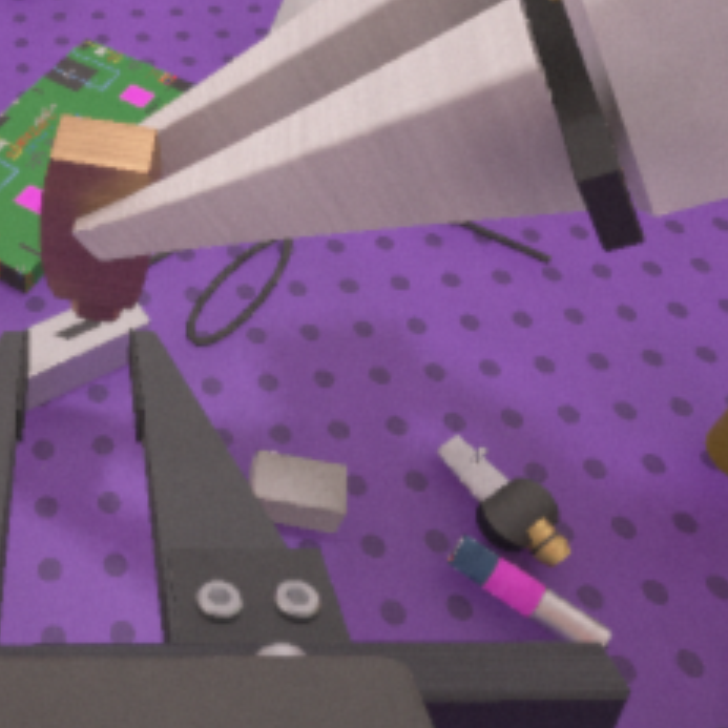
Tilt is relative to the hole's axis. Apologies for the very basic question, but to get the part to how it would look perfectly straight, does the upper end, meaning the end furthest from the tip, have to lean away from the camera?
Yes

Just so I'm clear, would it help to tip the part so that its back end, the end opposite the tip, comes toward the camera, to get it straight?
No

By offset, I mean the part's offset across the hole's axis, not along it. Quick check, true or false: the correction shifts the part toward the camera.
False

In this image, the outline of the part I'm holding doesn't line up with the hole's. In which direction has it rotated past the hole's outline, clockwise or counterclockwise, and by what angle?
Clockwise, 39°.

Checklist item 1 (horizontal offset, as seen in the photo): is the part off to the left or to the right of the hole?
Right

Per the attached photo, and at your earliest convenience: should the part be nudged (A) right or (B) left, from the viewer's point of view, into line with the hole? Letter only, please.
B
